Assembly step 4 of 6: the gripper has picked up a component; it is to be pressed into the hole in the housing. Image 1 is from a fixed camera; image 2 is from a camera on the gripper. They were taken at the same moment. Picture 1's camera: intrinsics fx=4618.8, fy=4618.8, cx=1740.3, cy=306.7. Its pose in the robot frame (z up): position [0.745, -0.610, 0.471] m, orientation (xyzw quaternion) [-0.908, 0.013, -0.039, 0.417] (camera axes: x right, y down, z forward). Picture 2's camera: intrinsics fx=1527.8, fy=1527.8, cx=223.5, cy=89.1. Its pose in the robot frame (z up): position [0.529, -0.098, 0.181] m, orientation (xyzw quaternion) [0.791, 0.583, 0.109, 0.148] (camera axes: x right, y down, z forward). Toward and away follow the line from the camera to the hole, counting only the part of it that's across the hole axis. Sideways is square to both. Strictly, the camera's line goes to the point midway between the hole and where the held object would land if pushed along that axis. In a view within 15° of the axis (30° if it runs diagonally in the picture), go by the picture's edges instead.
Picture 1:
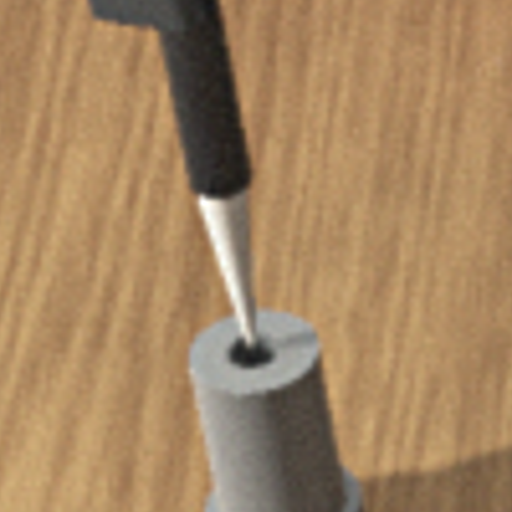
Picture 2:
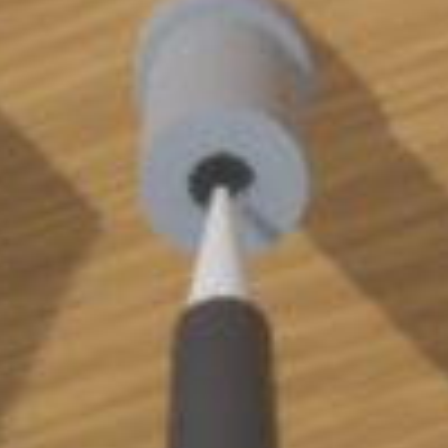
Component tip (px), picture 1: x=252, y=341
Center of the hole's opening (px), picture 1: x=253, y=351
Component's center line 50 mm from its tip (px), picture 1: x=196, y=53
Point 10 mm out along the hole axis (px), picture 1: x=243, y=296
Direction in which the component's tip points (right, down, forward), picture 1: [-0.06, 0.76, 0.65]
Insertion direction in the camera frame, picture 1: [-0.06, 0.76, 0.65]
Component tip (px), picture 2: x=222, y=193
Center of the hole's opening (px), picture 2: x=222, y=184
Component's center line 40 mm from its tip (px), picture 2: x=222, y=414
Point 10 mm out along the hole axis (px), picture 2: x=222, y=228
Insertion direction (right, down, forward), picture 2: [0.00, -0.36, 0.93]
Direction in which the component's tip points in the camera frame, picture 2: [0.00, -0.36, 0.93]
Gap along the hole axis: 1.9 mm
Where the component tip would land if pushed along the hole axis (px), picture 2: x=222, y=185
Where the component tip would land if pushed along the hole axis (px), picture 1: x=254, y=351
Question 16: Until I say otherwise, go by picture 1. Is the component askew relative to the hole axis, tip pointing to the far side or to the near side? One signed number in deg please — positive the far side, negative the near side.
0
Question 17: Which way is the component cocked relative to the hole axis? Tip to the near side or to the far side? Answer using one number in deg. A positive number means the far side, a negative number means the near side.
0
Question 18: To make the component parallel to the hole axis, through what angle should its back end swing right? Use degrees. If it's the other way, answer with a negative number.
0
